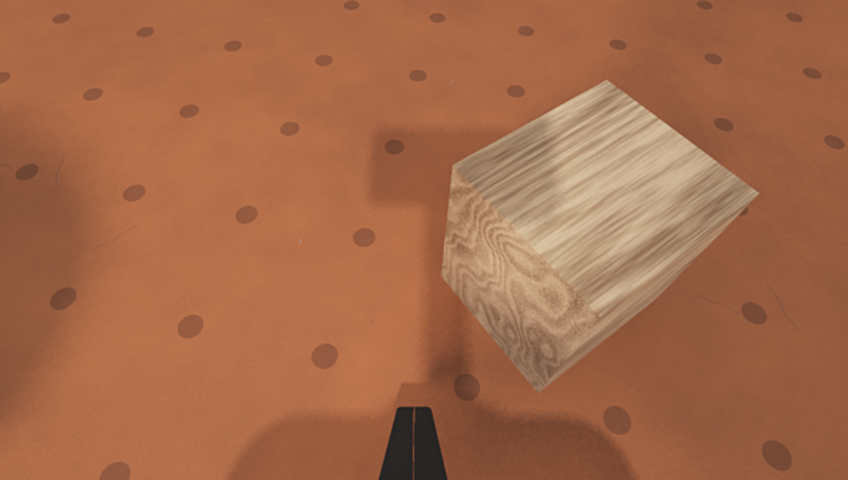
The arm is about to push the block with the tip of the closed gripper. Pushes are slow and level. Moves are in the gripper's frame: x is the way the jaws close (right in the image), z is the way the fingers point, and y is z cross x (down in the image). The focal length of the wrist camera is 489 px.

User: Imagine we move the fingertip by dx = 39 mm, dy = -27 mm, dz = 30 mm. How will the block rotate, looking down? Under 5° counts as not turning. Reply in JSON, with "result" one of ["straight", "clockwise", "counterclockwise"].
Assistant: {"result": "straight"}

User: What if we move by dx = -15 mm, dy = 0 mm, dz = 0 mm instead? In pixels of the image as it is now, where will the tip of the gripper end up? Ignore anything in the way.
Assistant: (364, 410)
